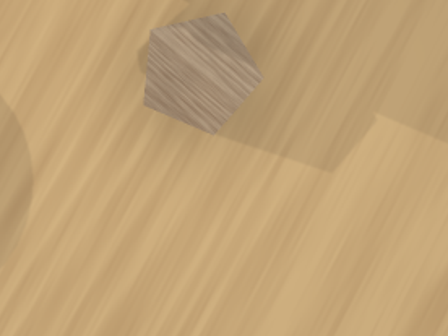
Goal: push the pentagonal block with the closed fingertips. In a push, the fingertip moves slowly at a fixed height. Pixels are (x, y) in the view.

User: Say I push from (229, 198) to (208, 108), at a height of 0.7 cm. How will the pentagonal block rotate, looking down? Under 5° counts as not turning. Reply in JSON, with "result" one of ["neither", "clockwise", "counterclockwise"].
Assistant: {"result": "neither"}

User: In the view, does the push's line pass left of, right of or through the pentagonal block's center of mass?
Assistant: Through it

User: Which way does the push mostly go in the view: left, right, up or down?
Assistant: up
